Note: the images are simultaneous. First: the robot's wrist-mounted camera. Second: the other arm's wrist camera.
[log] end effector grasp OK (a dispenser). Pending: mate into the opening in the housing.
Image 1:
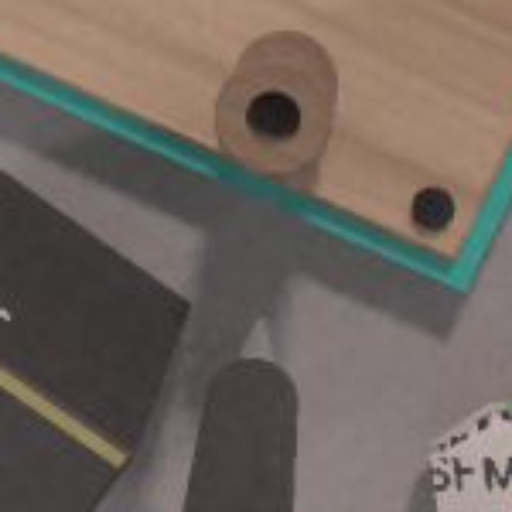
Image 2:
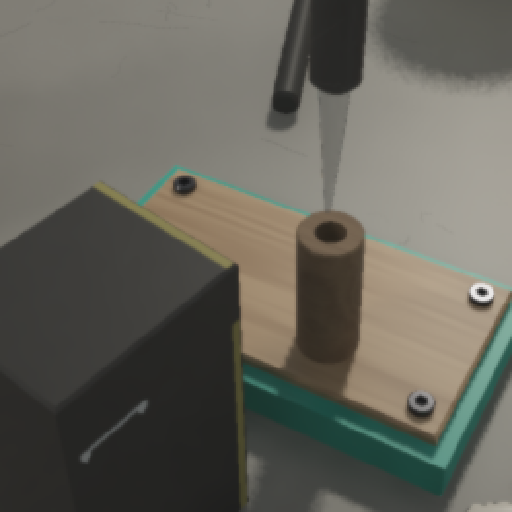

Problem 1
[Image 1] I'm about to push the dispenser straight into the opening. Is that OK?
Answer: No. Shift the dispenser 17.3 mm up in the image. Then push it straight in.
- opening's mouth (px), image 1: (273, 118)
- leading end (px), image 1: (261, 322)
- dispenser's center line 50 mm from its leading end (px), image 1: (240, 497)
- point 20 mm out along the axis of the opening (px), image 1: (263, 149)
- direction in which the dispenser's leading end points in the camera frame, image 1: [-0.03, -0.16, 0.99]
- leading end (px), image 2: (327, 211)
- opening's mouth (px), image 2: (330, 232)
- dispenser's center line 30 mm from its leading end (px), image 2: (336, 58)
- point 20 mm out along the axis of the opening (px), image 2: (333, 148)
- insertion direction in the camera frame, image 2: [0.00, 0.81, 0.59]
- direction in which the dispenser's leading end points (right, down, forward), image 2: [-0.03, 0.81, 0.59]
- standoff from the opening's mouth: 20.7 mm
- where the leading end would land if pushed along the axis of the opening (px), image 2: (325, 300)
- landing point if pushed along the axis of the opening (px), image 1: (271, 274)
